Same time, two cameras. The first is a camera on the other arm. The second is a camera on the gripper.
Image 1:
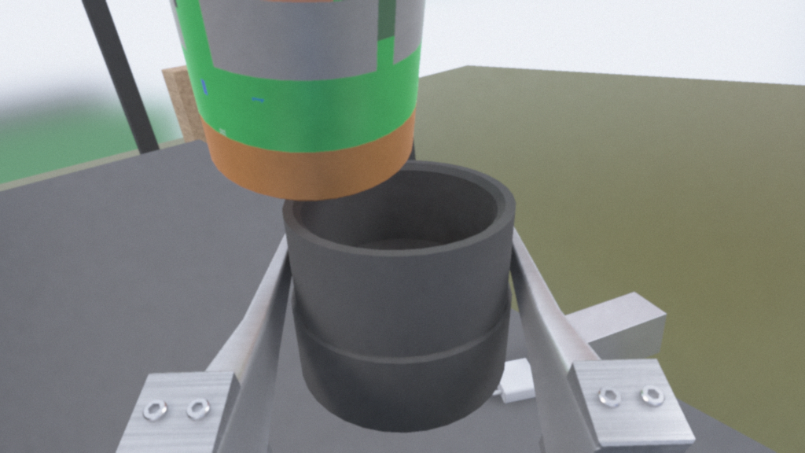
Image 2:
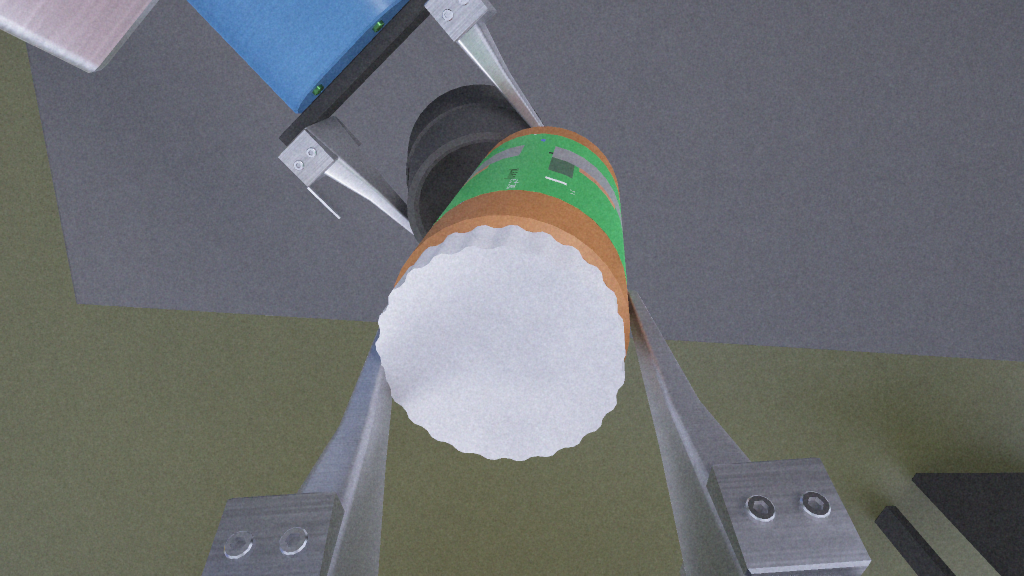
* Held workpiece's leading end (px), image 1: [314, 141]
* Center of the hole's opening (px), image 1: [398, 197]
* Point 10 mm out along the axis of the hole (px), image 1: [398, 165]
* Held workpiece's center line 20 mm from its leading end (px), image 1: [309, 76]
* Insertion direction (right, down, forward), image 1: [0.02, 0.89, 0.46]
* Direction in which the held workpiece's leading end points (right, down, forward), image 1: [-0.06, 0.72, 0.69]
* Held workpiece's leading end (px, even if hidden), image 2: [545, 199]
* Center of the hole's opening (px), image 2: [488, 209]
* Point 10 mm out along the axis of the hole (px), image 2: [490, 221]
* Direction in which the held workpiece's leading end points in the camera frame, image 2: [0.14, -0.43, 0.89]
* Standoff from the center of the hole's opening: 16 mm
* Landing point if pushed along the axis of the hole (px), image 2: [539, 181]
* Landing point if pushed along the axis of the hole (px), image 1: [320, 193]
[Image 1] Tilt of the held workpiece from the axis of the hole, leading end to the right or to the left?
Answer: Left
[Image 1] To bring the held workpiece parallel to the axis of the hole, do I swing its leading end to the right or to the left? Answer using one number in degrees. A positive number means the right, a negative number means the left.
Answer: 3
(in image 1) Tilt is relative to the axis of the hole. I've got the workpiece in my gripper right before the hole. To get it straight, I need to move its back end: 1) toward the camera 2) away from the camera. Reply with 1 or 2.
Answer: 2
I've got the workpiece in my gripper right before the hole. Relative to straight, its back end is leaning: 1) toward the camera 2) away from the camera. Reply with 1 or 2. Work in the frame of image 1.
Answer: 1
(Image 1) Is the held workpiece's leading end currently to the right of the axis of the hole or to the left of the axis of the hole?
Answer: Left
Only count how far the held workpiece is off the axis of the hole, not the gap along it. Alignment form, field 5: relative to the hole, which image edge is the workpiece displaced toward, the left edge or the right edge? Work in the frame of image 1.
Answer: Left edge
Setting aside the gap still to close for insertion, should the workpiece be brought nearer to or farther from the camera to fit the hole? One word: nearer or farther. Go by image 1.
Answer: nearer
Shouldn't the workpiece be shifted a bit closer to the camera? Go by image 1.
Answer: Yes
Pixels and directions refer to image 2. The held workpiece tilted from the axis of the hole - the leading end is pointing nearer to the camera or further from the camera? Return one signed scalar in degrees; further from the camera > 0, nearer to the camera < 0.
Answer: 13
